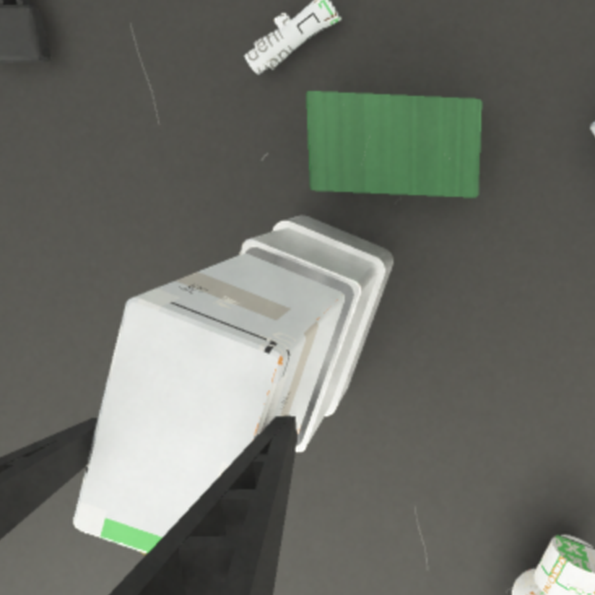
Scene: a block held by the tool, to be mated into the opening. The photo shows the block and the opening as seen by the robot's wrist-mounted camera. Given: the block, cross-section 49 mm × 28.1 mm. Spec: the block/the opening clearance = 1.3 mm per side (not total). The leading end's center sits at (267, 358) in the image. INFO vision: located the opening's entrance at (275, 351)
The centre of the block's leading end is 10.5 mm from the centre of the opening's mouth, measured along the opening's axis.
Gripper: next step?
Shift the block 0.09 cm left and 0.09 cm toward the bottom of the picture. Then slide it straight in.
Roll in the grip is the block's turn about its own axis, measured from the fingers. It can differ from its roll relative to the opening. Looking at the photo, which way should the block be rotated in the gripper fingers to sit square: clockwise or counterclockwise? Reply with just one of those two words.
counterclockwise
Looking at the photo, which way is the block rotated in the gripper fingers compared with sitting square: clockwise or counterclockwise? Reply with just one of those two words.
clockwise
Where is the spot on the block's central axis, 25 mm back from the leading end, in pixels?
(236, 387)
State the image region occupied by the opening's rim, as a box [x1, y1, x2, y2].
[197, 242, 357, 449]
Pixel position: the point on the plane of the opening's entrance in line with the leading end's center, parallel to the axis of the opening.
(278, 348)
